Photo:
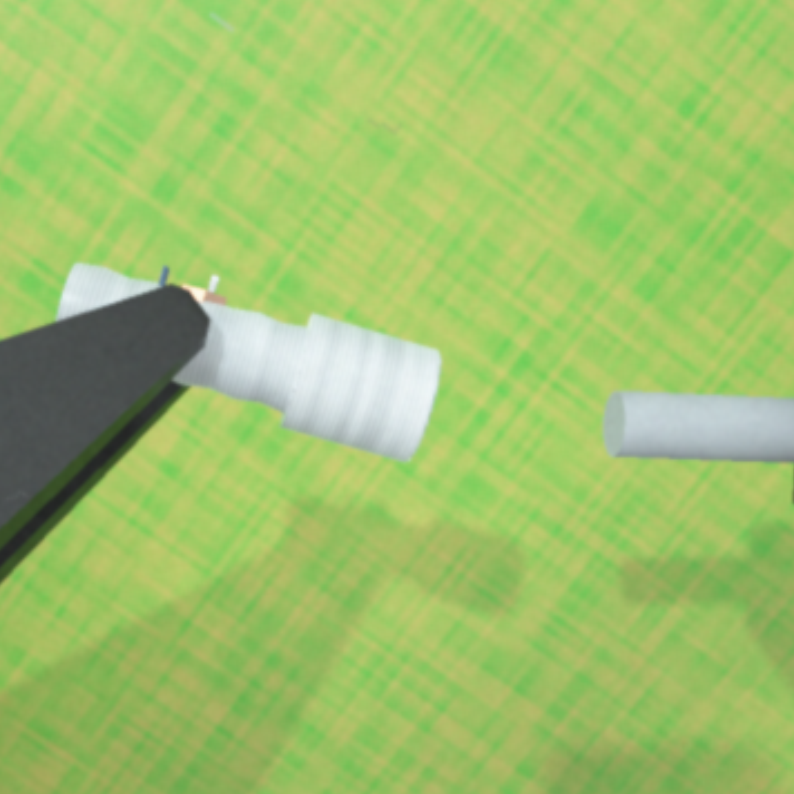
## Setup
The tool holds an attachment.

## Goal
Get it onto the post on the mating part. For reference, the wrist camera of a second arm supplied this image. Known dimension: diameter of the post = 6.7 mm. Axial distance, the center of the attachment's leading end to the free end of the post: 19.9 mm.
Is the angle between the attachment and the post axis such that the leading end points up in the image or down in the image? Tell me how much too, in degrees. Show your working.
Leading end at x=422, y=407
30 mm back along its center line: x=125, y=321
If it were straight, that would be at x=113, y=394
The difference has a component of 74.3 px up in the image
At about 10.48 px/mm, that's 74.3 / 10.48 = 7.1 mm
Its back end leans asin(7.1 / 30) = 14° that way, so its leading end points down in the image
Answer: 14° down
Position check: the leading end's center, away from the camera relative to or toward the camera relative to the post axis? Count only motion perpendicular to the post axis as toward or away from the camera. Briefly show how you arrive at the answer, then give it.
Leading end at x=422, y=407, post at x=614, y=423
Gap along the axis ≈ 19.9 mm
Pushed straight on, it lands at x=617, y=414
Its miss has a component of 3.4 px toward the camera
Scale that way ≈ 3.29 px/mm
Offset = 3.4 / 3.29 = 1.0 mm
Answer: toward
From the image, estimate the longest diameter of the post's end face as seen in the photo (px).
66
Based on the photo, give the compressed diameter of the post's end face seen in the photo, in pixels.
22
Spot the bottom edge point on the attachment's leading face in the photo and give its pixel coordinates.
x=407, y=463
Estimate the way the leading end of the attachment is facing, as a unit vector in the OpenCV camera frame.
[0.96, 0.27, 0.12]
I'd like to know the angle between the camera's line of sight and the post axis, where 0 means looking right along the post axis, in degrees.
71
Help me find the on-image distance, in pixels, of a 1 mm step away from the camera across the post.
3.3
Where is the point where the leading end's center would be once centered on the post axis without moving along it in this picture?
x=420, y=416
